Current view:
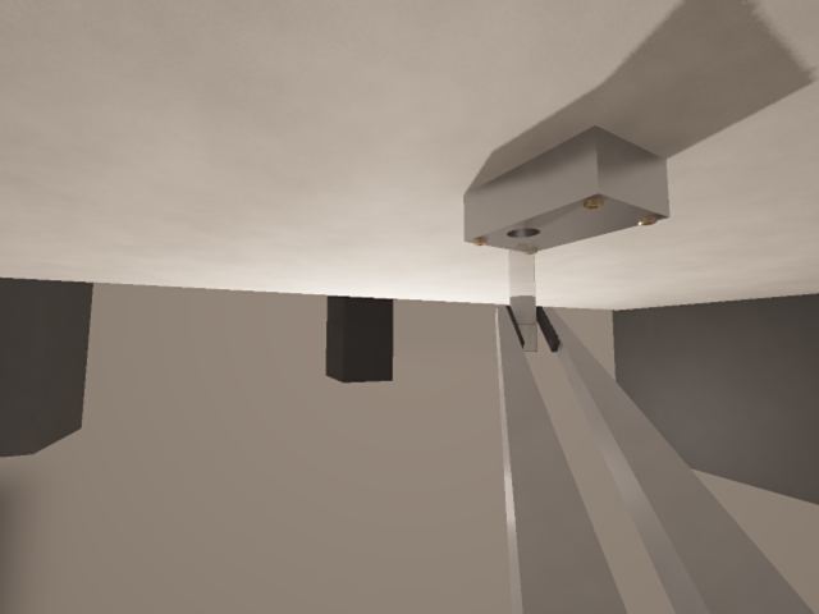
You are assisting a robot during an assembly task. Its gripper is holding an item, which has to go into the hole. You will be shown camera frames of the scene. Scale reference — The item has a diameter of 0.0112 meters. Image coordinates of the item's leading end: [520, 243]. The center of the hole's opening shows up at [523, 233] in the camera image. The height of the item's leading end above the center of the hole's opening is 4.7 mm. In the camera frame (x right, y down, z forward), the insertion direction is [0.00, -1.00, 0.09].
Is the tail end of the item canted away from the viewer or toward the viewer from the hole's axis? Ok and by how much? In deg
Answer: 0°

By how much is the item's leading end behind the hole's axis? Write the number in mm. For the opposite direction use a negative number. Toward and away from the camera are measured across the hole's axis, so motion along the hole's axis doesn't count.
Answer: 0.4

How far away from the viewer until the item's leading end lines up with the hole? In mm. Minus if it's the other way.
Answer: -0.4

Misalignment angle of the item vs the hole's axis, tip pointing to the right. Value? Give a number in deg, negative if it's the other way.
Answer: 0

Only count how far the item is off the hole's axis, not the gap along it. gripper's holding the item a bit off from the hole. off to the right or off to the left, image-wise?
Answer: to the left
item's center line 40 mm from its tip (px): [523, 333]
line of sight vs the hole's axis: 74°
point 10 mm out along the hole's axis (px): [523, 255]
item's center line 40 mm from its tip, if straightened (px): [523, 333]
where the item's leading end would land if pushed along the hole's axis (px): [520, 233]
